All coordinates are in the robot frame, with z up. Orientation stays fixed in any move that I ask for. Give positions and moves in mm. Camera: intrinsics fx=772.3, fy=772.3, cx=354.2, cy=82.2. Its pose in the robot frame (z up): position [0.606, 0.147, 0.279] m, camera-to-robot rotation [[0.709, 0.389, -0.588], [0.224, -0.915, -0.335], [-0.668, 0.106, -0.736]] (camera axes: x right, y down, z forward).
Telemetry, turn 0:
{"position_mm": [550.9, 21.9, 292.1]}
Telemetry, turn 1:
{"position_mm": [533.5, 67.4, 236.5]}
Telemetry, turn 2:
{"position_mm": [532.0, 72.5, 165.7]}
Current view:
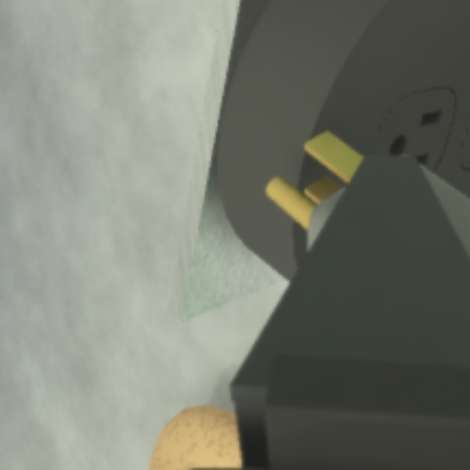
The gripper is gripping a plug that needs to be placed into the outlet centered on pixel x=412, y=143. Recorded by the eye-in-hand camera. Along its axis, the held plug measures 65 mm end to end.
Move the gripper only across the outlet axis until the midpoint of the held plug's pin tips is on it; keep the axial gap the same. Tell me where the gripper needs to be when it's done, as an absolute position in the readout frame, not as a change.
[532.0, 69.5, 120.8]
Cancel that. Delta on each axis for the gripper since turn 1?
[-1.5, 5.1, -70.8]
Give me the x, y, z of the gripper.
[532.0, 72.5, 165.7]
